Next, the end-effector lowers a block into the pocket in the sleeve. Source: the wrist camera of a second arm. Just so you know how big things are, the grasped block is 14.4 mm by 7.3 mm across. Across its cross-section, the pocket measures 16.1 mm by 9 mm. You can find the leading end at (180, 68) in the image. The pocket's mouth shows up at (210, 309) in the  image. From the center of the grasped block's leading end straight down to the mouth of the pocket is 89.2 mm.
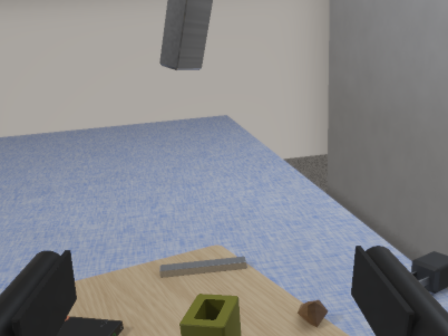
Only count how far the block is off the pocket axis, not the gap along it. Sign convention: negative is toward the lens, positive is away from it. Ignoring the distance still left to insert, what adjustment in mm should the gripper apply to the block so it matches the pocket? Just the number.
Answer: -3
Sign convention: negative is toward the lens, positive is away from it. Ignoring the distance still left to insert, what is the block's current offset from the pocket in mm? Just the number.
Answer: 3
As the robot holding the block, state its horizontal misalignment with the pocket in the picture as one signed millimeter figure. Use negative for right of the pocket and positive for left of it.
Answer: +2 mm
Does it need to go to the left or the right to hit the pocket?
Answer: right
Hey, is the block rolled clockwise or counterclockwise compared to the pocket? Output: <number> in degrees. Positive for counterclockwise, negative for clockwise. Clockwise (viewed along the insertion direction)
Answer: -16
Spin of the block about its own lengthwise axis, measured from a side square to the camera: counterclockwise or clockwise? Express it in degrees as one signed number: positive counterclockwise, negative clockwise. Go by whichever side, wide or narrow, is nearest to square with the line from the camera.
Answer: -34
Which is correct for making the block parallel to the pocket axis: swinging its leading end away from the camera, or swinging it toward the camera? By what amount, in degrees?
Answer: 5° toward
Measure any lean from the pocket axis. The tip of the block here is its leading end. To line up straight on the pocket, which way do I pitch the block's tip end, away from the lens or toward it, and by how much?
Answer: Toward the lens, 5°
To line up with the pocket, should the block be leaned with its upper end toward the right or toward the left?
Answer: Its upper end should be leaned toward the left.
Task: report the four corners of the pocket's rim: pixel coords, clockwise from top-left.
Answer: (205, 298), (226, 300), (215, 320), (193, 318)
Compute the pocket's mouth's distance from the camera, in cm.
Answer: 20.1 cm
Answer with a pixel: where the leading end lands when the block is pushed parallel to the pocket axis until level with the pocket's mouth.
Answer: (205, 305)
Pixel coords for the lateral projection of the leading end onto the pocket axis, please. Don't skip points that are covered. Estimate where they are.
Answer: (186, 68)
